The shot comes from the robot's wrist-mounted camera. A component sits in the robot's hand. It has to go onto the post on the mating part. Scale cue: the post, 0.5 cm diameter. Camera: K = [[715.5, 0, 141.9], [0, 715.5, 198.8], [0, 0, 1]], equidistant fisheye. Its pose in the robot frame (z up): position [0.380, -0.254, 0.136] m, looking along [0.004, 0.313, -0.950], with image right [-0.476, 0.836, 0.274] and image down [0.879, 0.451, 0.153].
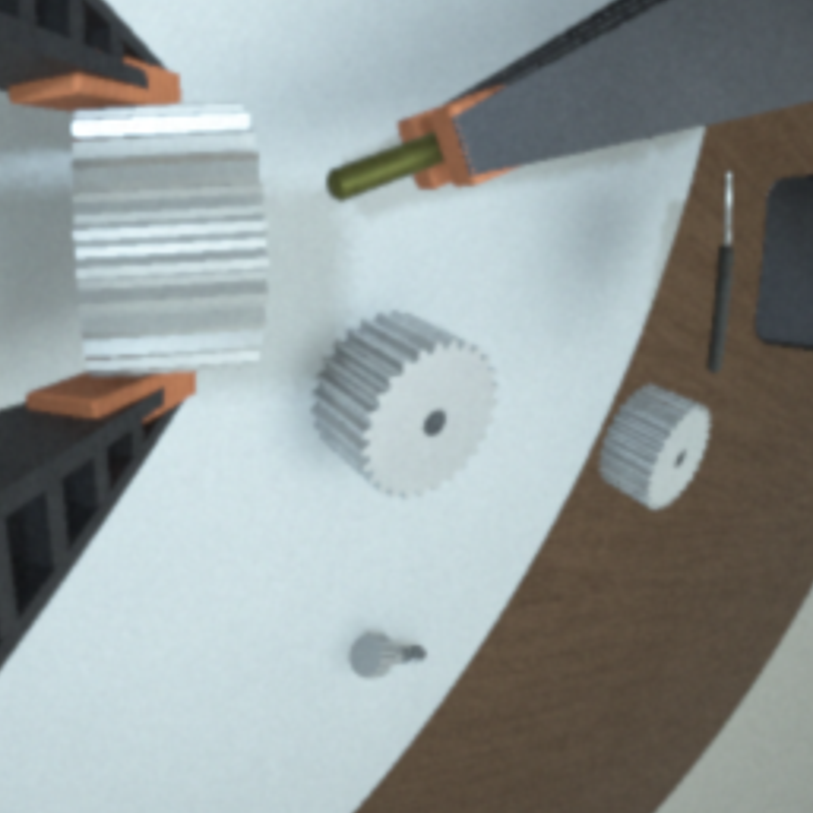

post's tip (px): [329, 187]
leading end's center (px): [242, 234]
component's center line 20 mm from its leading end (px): [108, 241]
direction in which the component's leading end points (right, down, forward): [1.00, -0.05, 0.02]
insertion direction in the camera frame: [0.94, -0.33, 0.09]
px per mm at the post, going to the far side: 2.3
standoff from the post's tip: 13.1 mm
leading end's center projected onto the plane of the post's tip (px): [320, 205]
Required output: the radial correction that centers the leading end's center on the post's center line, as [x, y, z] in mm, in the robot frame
[-2.2, -3.5, 5.8]
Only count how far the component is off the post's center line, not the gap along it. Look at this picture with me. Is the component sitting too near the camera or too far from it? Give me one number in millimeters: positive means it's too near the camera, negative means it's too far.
-6.9 mm
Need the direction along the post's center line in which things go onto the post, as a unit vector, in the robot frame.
[-0.74, 0.67, 0.12]
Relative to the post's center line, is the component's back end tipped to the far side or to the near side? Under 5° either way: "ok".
ok
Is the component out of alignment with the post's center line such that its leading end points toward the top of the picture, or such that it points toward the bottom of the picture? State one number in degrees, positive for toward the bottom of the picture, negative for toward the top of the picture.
+16
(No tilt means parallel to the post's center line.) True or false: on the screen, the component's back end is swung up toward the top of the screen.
True
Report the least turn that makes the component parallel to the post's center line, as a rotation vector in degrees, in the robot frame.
[-4, -7, 15]
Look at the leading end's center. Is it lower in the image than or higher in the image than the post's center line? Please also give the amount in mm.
lower, 1.9 mm
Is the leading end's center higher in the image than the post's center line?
no
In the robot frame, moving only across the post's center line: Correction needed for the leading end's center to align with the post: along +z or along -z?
+z
